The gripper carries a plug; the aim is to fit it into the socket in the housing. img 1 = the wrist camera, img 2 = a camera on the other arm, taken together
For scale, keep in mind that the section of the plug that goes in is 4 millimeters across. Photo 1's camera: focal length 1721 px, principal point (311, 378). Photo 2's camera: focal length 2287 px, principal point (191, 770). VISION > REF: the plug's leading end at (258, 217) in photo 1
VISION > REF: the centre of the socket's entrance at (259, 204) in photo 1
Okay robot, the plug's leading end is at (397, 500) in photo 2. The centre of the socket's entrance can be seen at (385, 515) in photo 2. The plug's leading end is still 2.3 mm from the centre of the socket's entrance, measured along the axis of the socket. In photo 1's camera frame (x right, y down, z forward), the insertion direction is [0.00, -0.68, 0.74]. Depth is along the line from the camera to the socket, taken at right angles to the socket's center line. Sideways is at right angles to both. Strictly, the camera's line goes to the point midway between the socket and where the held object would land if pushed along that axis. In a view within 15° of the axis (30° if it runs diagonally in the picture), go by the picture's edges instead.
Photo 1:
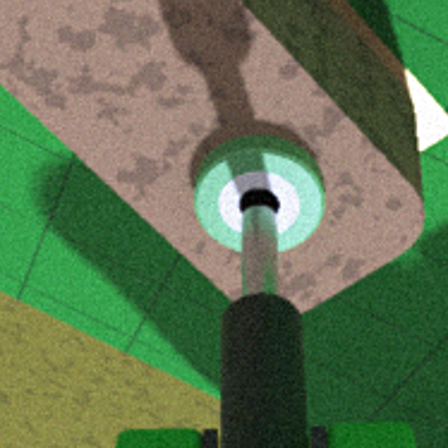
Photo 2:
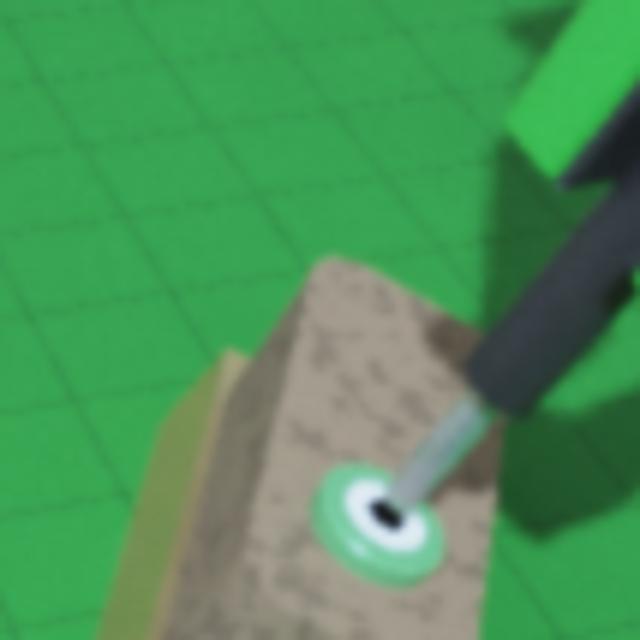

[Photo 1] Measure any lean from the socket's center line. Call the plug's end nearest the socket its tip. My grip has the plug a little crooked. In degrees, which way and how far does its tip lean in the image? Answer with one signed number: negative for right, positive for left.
2°

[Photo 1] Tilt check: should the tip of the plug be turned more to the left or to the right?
right

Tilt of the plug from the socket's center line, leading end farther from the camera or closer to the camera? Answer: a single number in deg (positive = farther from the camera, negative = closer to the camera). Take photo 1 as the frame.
0

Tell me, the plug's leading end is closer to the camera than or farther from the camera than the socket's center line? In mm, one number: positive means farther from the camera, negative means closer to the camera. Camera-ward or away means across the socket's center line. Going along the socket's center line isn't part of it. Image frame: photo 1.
0.0
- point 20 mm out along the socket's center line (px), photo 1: (254, 322)
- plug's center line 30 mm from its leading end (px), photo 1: (263, 404)
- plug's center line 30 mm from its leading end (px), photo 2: (574, 299)
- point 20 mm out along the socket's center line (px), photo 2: (493, 381)
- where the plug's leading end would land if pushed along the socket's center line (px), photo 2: (385, 515)
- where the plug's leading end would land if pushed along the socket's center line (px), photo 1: (259, 204)
